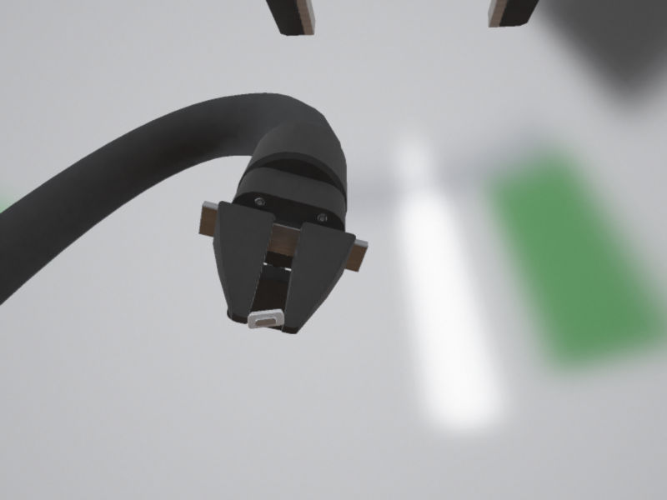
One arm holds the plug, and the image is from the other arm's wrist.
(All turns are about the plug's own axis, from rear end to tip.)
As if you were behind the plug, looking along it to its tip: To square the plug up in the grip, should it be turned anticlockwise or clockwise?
Anticlockwise
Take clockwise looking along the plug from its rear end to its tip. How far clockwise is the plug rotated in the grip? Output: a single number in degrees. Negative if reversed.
19
